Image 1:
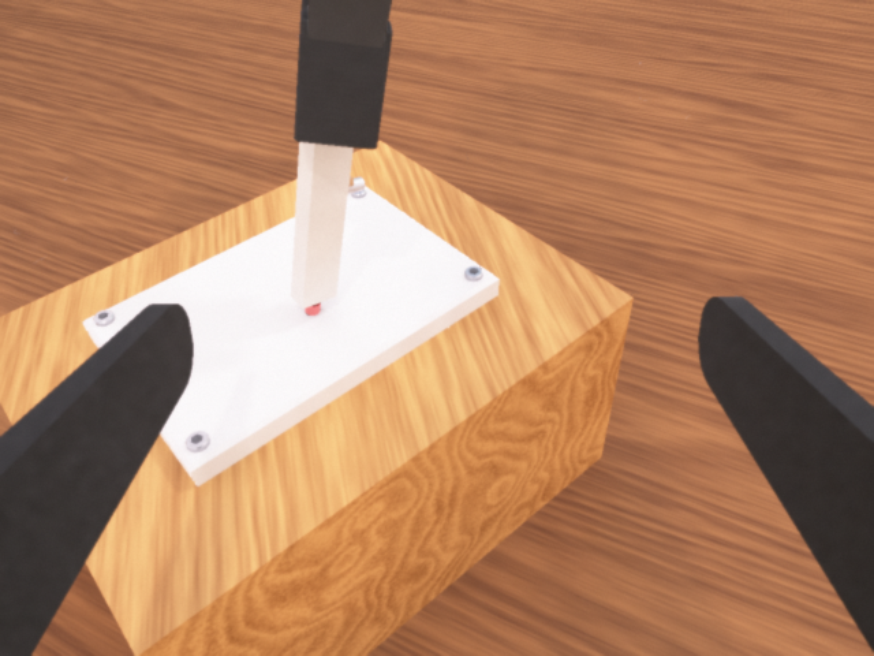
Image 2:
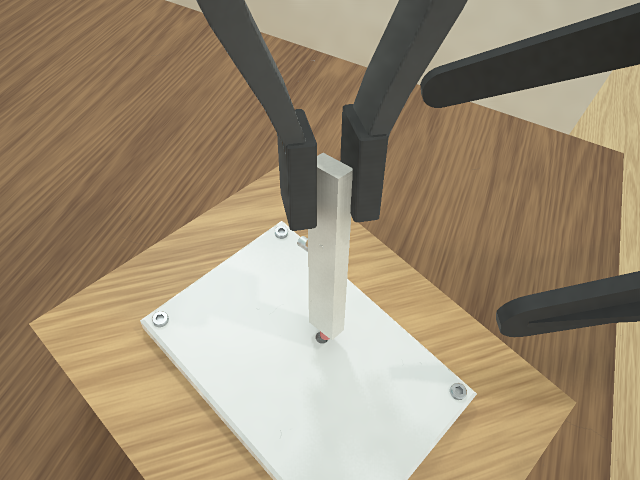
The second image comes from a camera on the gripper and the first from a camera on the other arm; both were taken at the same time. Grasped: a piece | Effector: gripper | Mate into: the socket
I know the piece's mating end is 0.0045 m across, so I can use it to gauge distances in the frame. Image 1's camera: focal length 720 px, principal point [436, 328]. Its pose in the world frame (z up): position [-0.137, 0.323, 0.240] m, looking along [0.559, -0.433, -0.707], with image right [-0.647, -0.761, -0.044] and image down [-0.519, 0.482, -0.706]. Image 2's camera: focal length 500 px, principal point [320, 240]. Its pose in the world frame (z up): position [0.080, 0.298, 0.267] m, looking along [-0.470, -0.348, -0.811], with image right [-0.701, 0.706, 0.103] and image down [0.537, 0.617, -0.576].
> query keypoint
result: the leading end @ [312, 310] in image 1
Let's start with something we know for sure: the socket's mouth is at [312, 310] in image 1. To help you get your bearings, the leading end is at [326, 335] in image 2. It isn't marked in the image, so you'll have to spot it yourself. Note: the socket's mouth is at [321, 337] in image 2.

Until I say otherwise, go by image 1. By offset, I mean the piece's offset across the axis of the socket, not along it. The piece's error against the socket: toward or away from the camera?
Toward
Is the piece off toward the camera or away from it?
toward
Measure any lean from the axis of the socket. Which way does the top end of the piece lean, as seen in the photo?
Right
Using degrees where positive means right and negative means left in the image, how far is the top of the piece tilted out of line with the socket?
13°
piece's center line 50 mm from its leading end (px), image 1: [325, 159]
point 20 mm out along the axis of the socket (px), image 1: [300, 258]
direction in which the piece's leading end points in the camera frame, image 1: [-0.18, 0.75, 0.64]
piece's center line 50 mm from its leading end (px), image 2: [328, 236]
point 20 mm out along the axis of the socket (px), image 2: [328, 313]
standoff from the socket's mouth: 1.1 mm
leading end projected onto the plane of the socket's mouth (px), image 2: [325, 336]
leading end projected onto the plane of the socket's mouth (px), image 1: [313, 313]
